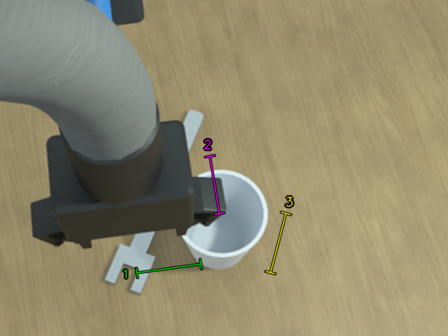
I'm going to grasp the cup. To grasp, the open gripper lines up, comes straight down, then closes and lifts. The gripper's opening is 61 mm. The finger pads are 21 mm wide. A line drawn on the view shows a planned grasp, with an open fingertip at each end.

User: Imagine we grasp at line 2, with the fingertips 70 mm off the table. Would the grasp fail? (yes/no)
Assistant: no
